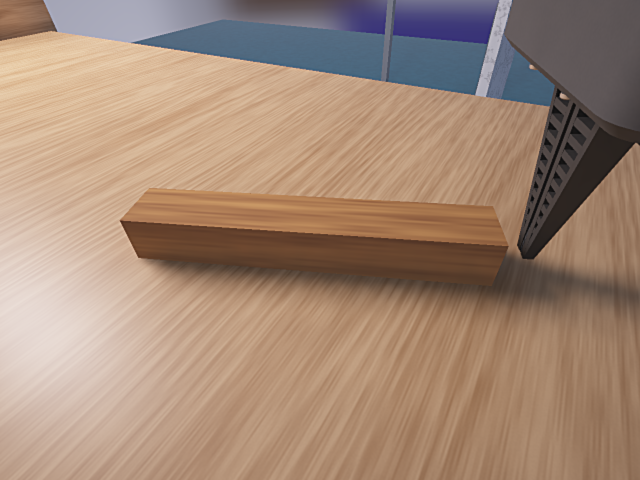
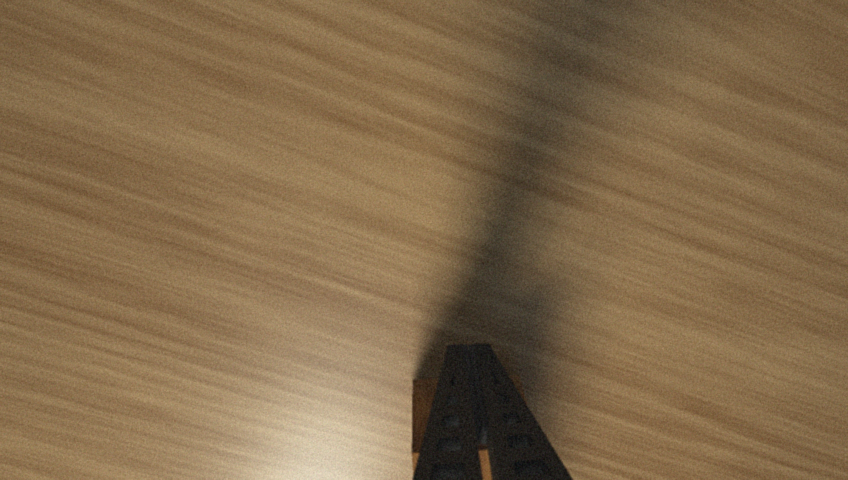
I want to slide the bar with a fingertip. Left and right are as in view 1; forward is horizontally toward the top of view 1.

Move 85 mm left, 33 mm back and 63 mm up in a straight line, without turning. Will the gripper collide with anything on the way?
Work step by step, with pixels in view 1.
Path of the gripper's tip: (524, 252) to (380, 189)
Height above the table: 11 mm to 73 mm
After 21 mm, a finger hits the bar at (506, 241).
Answer: Yes
